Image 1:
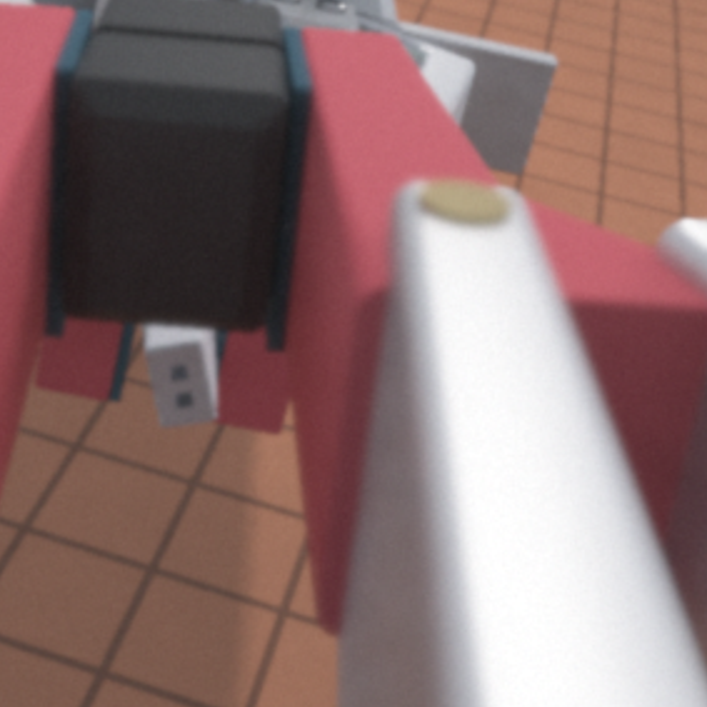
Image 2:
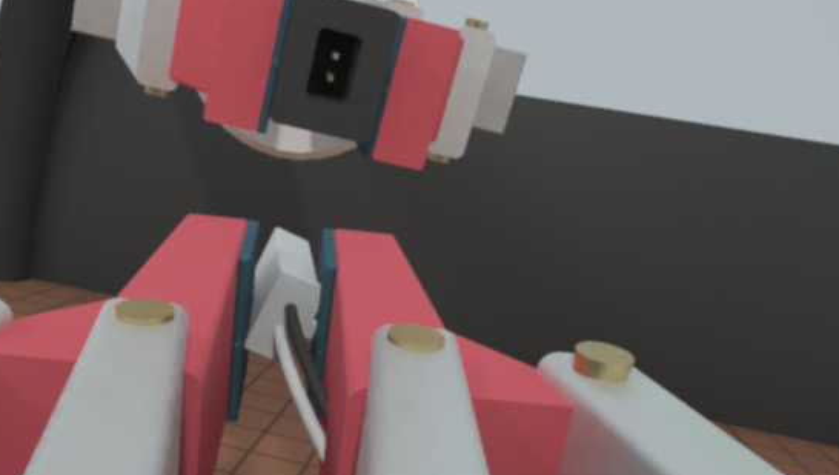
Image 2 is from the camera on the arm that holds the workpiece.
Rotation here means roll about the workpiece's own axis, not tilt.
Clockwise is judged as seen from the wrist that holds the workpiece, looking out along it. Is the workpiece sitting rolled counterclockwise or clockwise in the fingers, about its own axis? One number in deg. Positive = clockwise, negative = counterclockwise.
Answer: 21
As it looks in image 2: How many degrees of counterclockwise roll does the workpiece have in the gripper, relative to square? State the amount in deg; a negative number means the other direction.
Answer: -21
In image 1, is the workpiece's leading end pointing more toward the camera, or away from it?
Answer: toward
